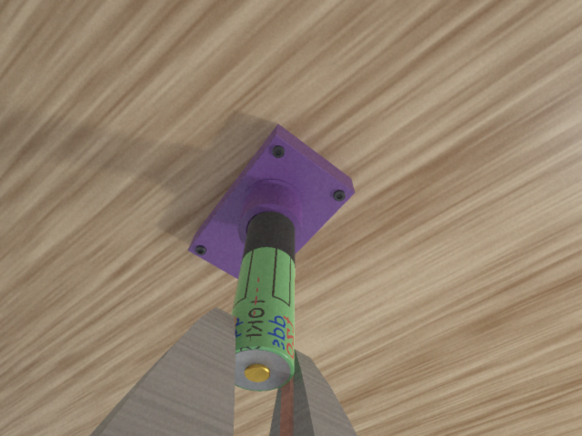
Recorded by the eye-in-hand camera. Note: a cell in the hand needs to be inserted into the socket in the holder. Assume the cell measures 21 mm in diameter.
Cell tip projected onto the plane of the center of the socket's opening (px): (271, 229)
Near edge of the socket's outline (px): (272, 211)
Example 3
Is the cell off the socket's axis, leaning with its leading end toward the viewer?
Yes
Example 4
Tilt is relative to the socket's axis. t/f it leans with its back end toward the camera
false
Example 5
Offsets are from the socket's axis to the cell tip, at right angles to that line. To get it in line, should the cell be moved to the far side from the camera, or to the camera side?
To the far side from the camera, 1 mm.
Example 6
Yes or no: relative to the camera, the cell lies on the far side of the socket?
No
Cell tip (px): (271, 231)
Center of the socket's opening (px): (269, 231)
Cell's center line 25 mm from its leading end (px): (267, 267)
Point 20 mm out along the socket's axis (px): (265, 259)
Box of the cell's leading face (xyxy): [248, 211, 295, 249]
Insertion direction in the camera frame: [0.03, -0.52, 0.86]
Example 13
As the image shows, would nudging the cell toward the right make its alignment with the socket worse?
Yes
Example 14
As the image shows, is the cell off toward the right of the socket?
Yes
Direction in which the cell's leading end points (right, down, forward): [0.01, -0.54, 0.84]
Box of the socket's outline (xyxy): [245, 211, 293, 251]
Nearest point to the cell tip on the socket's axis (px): (269, 233)
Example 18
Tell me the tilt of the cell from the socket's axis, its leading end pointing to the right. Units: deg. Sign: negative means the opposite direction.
-1.1
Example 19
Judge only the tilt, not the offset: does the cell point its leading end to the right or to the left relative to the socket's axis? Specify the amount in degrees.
1.1 degrees left
